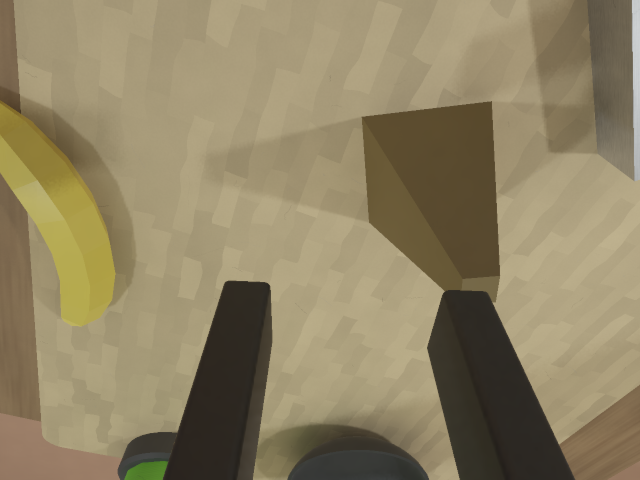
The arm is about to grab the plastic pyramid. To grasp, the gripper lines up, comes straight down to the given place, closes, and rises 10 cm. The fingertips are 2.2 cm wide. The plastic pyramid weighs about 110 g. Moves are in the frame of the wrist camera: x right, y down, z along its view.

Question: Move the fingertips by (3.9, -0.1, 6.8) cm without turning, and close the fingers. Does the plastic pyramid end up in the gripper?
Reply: No

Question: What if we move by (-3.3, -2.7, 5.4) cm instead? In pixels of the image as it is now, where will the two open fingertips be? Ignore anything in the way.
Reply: (201, 214) and (306, 218)

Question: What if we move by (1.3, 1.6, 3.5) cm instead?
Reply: (323, 339) and (442, 344)

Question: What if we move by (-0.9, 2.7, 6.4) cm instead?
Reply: (268, 348) and (366, 352)

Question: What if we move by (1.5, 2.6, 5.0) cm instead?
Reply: (329, 356) and (436, 361)
